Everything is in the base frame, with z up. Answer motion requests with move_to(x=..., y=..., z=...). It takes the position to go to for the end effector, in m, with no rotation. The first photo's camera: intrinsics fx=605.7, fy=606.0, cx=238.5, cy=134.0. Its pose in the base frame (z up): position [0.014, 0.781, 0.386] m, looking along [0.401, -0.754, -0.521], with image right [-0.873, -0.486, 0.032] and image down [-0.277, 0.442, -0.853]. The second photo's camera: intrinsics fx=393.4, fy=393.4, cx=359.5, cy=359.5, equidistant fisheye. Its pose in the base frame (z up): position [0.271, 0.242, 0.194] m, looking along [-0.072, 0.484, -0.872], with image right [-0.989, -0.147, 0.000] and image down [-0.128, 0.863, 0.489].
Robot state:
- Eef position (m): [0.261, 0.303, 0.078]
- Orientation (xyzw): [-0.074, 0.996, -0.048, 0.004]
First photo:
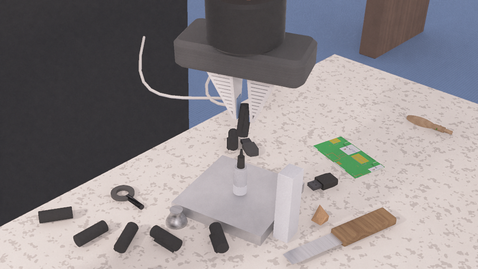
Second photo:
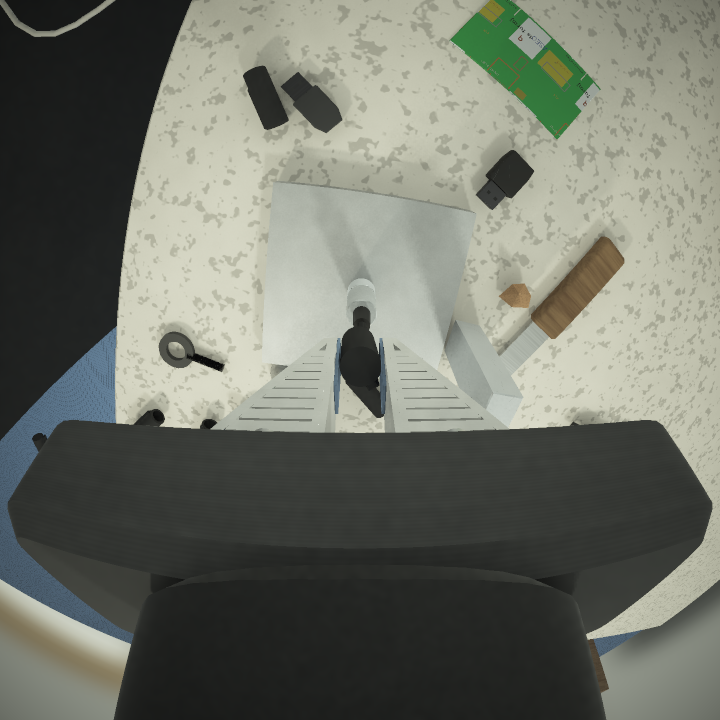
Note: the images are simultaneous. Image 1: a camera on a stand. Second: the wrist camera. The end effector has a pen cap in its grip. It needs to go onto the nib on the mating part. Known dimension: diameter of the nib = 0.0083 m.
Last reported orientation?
[-0.074, 0.996, -0.048, 0.004]
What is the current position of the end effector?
[0.261, 0.303, 0.078]
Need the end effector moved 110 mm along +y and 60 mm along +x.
move_to(x=0.321, y=0.413, z=0.078)
